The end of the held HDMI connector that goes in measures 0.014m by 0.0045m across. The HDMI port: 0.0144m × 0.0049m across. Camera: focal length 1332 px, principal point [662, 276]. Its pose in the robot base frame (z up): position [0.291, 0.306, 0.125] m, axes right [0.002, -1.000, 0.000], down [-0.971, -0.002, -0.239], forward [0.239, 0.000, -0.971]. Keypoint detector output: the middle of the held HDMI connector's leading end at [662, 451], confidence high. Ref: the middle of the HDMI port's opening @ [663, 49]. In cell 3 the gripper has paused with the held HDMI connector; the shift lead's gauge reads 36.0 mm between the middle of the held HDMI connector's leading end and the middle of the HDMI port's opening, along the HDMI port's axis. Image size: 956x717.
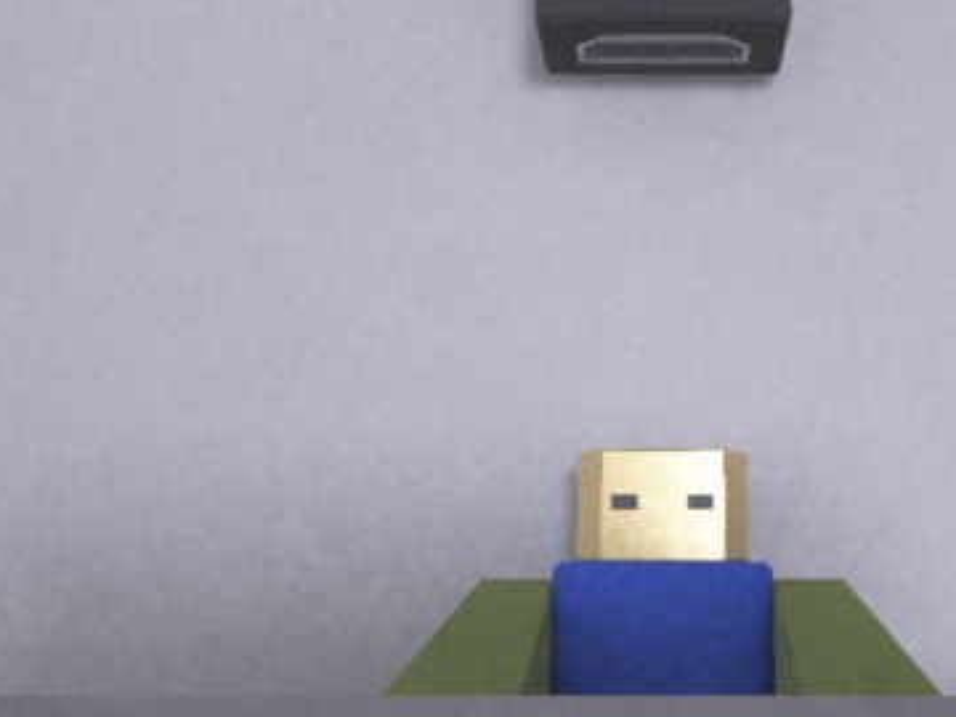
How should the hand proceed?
It's lined up and straight, so push it straight in.
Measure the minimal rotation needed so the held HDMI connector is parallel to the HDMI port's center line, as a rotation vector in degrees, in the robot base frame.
[0, 0, 0]
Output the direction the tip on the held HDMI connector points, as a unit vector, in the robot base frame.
[1.00, 0.00, 0.00]
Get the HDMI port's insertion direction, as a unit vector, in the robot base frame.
[1.00, 0.00, 0.00]
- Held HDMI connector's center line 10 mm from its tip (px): [662, 575]
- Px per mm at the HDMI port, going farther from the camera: 4.5
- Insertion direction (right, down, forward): [0.00, -0.97, 0.24]
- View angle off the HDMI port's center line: 66°
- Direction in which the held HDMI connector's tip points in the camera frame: [0.00, -0.97, 0.24]
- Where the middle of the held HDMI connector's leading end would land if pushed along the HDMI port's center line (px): [663, 49]
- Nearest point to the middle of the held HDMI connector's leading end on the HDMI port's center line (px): [662, 451]
